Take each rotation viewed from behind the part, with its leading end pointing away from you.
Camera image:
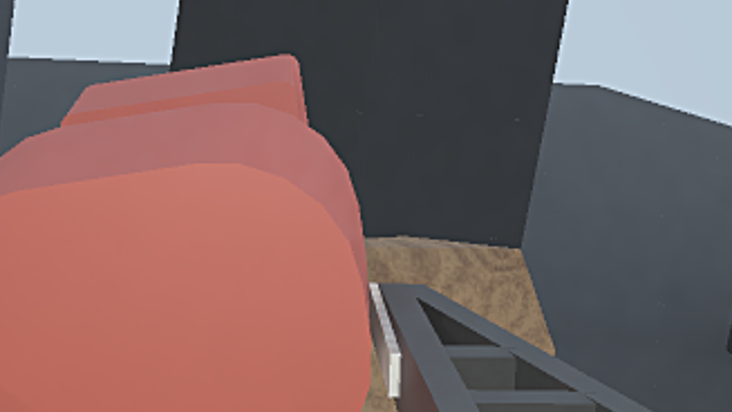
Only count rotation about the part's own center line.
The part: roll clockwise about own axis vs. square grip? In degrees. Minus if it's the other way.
-10

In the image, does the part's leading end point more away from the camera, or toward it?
Away
